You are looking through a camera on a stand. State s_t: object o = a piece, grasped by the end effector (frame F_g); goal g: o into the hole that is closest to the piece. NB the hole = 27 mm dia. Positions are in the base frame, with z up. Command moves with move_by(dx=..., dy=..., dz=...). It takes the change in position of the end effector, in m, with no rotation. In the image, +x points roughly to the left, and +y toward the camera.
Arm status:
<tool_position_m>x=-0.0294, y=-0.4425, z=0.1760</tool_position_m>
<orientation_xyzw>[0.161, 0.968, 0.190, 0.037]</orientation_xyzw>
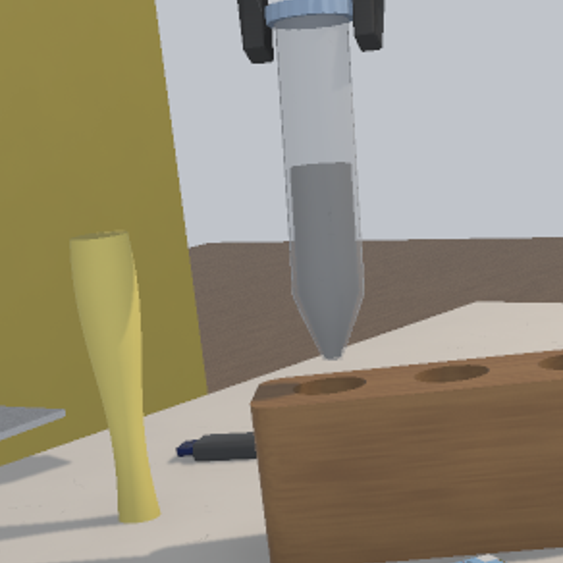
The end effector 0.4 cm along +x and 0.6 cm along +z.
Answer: move_by(dx=0.0040, dy=0.0000, dz=0.0060)
